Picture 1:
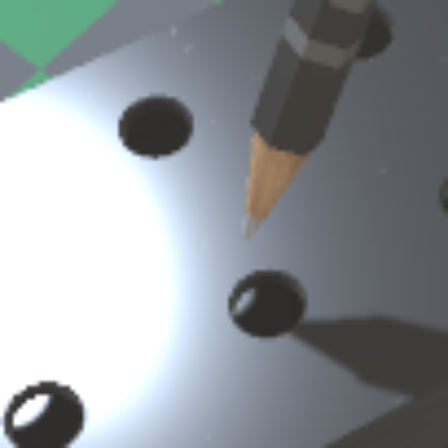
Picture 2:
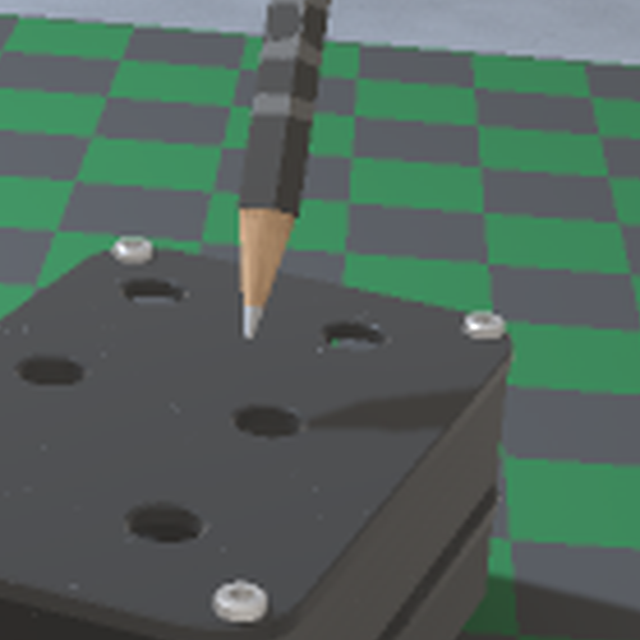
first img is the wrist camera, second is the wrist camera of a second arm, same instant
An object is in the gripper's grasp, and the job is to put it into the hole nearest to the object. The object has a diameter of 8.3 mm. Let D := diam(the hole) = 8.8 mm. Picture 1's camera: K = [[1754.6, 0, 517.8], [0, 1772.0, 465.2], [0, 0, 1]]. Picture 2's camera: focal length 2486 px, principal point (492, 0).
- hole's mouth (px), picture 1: (268, 303)
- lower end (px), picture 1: (246, 238)
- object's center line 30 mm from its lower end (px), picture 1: (326, 25)
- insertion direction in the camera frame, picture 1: [-0.03, 0.41, 0.91]
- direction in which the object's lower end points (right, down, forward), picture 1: [-0.38, 0.67, 0.64]
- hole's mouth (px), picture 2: (269, 419)
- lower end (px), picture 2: (248, 338)
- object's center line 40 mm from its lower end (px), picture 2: (296, 24)
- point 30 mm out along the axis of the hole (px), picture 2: (286, 191)
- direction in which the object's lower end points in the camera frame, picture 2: [-0.13, 0.96, -0.24]
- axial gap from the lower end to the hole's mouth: 10.0 mm
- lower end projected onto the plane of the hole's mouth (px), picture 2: (243, 413)
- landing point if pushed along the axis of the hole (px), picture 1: (255, 281)

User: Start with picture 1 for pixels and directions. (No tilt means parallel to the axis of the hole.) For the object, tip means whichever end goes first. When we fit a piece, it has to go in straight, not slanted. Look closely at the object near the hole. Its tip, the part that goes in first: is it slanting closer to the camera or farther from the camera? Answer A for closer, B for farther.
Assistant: A

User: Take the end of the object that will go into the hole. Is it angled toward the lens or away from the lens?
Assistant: Toward the lens

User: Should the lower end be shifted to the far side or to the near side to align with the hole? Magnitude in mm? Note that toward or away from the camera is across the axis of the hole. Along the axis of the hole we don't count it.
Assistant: near side, 3.4 mm

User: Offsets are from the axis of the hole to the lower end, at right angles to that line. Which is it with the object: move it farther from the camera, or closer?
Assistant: Move it closer to the camera, 3.4 mm.

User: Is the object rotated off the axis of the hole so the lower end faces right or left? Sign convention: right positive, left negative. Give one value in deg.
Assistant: -25

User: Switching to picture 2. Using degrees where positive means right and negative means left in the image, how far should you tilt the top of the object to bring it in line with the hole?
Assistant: -4°
